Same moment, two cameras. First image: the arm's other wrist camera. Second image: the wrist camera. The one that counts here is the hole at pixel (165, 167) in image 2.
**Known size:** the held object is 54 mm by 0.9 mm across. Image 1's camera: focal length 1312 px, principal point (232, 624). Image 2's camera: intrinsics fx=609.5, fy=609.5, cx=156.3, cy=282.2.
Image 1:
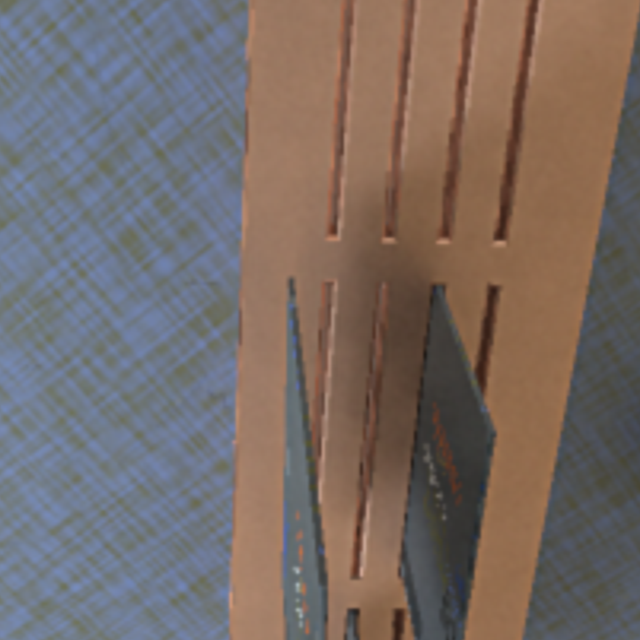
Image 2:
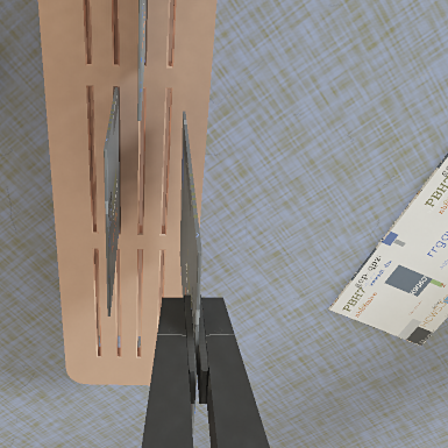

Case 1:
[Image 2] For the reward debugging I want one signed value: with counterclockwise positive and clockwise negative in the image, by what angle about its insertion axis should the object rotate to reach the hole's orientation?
-2°

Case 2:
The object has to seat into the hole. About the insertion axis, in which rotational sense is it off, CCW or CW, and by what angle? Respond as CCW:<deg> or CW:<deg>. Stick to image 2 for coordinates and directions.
CCW:2

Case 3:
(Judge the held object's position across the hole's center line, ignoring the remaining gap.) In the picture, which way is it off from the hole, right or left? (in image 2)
right

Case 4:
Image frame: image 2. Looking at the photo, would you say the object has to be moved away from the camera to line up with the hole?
No

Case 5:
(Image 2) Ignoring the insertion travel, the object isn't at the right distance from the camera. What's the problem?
It's too far from the camera.

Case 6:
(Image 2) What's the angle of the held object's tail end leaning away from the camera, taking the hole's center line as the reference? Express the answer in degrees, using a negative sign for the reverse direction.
0
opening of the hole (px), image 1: (318, 439)
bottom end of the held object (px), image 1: (287, 439)
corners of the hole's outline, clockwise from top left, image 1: (325, 289), (333, 289), (312, 570), (305, 570)
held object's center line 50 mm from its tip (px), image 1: (300, 611)
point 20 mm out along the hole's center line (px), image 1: (325, 497)
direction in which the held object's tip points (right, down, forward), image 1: [0.00, -0.57, 0.82]
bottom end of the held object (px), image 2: (182, 188)
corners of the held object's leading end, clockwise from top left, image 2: (182, 115), (185, 115), (182, 251), (180, 251)
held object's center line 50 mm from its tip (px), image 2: (188, 267)
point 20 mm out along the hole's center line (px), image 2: (166, 192)
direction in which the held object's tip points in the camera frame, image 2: [0.00, -0.57, 0.82]
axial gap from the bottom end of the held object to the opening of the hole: 8 mm
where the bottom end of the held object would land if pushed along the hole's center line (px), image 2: (181, 178)
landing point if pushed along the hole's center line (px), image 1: (285, 417)
